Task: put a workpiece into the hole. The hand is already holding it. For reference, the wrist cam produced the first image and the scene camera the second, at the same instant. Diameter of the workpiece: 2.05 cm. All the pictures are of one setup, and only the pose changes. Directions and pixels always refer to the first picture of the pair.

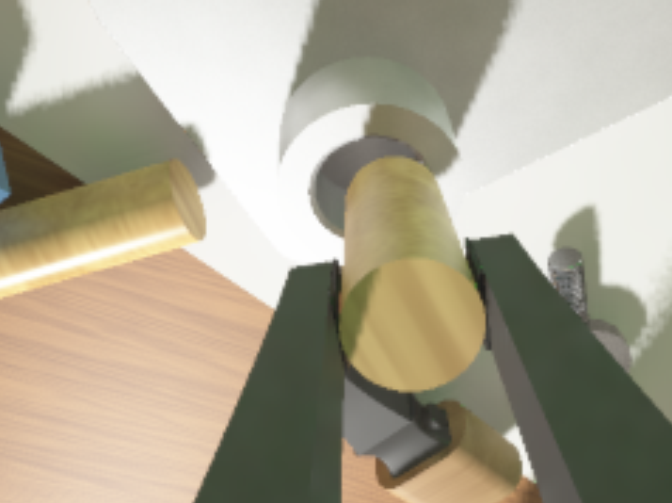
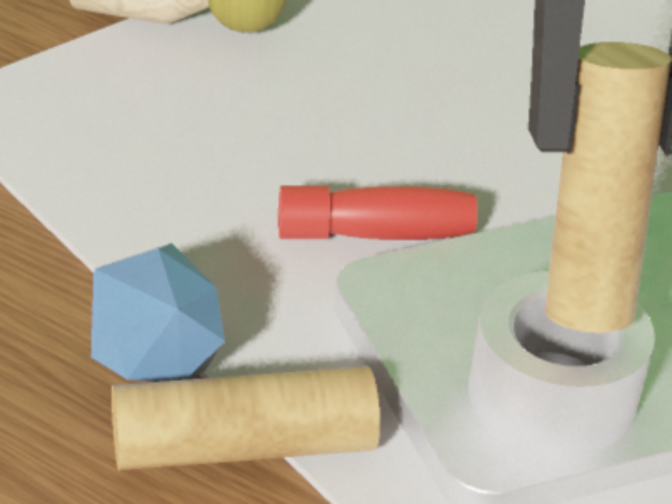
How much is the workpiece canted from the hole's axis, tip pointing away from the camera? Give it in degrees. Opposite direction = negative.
17
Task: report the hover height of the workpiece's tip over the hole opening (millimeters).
5.0

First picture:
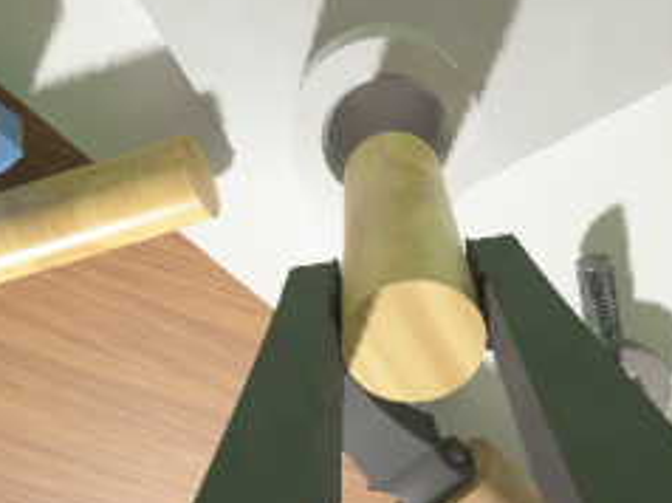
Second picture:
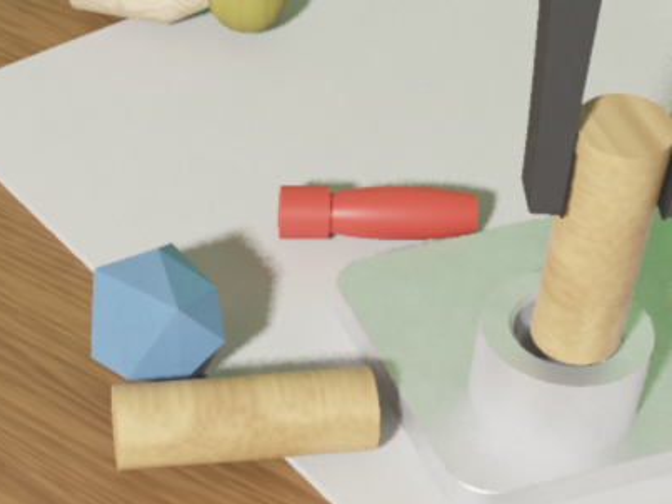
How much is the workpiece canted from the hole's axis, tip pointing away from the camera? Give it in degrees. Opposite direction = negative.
-4
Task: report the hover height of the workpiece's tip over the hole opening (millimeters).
5.0

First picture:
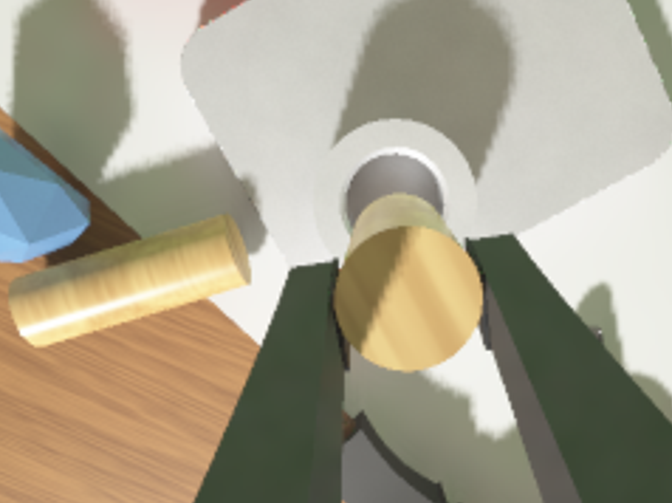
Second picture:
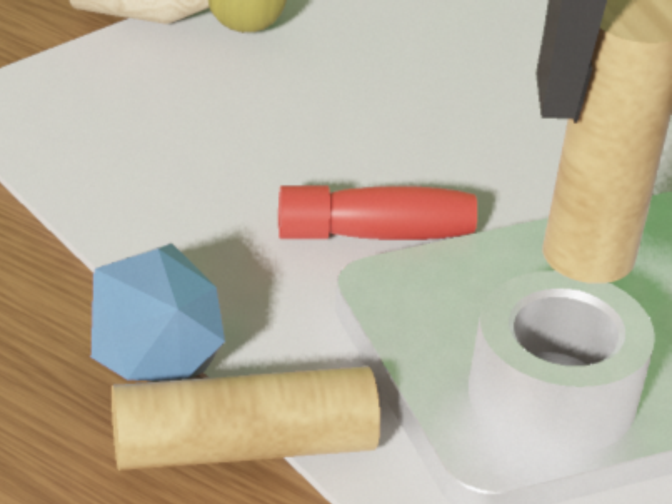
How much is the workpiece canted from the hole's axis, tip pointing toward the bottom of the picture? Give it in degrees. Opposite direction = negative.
0
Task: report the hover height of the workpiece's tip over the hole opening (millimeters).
27.6
